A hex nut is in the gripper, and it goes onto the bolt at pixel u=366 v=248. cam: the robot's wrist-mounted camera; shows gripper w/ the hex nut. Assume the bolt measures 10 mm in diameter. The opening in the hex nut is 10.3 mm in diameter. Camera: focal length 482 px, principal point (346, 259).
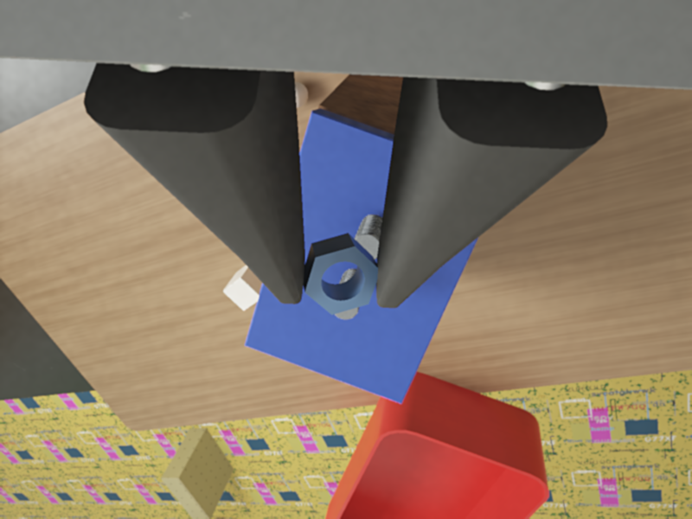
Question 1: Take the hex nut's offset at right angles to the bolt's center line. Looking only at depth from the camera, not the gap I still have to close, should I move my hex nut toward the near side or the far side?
Toward the far side.
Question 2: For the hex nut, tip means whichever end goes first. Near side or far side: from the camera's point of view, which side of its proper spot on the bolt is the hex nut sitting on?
Near side
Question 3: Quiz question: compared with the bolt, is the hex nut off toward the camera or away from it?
Toward it
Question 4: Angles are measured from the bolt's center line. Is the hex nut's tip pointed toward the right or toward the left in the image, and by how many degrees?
Toward the left, 19.6°
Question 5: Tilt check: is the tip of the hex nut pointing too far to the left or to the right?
left
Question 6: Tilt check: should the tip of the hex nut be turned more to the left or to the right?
right
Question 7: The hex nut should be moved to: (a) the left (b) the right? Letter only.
b
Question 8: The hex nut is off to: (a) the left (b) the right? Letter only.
a
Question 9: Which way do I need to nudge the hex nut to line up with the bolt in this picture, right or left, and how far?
Right, 6 mm
